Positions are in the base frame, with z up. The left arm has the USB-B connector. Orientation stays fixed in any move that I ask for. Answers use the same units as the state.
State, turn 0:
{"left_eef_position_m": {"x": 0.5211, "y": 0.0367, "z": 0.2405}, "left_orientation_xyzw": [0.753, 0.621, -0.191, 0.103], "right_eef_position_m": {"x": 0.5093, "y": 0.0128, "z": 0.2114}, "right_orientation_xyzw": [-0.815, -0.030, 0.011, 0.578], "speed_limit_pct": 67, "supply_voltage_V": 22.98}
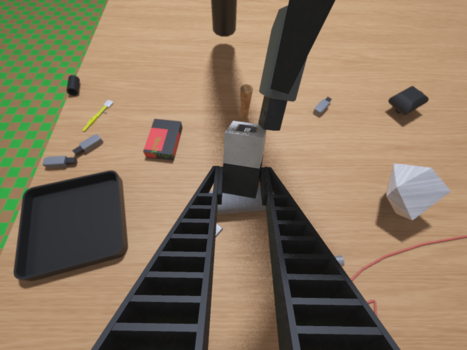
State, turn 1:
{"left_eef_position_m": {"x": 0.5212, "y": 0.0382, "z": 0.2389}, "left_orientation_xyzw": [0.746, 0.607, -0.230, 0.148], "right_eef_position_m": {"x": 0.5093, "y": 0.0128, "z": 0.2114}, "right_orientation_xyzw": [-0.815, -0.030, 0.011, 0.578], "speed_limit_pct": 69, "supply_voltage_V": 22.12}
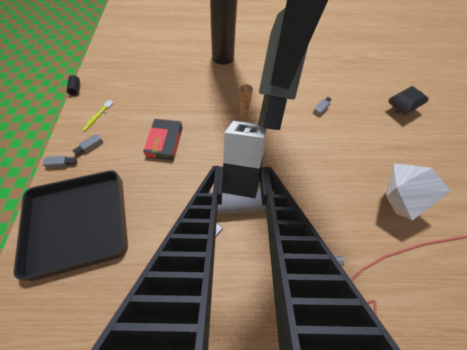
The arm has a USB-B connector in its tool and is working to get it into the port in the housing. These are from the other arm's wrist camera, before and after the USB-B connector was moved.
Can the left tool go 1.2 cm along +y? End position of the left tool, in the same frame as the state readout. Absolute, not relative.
{"x": 0.5212, "y": 0.0502, "z": 0.2389}
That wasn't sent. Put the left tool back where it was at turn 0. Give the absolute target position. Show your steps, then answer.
Now at {"x": 0.5212, "y": 0.0382, "z": 0.2389}
Move by {"x": -0.0001, "y": -0.0015, "z": 0.0016}
x: 0.5212 - 0.0001 = 0.5211
y: 0.0382 - 0.0015 = 0.0367
z: 0.2389 + 0.0016 = 0.2405
Answer: {"x": 0.5211, "y": 0.0367, "z": 0.2405}
